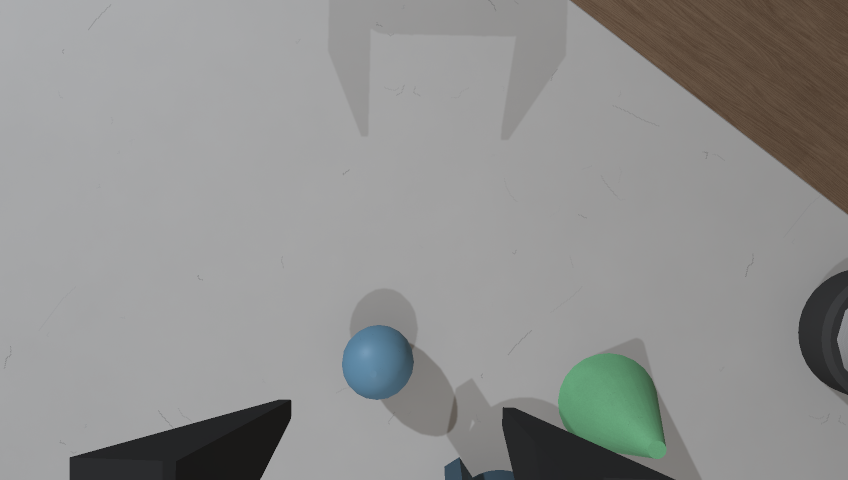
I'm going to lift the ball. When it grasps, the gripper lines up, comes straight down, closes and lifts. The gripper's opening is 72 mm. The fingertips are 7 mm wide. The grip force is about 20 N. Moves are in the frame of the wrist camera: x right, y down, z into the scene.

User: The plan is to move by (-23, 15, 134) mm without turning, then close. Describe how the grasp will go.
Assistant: It's held firmly, and lifts cleanly.

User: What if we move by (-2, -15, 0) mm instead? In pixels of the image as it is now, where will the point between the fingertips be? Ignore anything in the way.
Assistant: (389, 368)

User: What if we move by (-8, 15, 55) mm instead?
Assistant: (388, 394)

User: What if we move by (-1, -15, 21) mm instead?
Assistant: (396, 352)

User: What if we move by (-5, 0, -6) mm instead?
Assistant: (379, 420)

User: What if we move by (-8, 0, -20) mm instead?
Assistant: (364, 441)

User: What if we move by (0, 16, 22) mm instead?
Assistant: (400, 430)

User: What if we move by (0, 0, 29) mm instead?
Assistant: (401, 383)

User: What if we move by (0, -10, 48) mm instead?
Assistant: (403, 345)
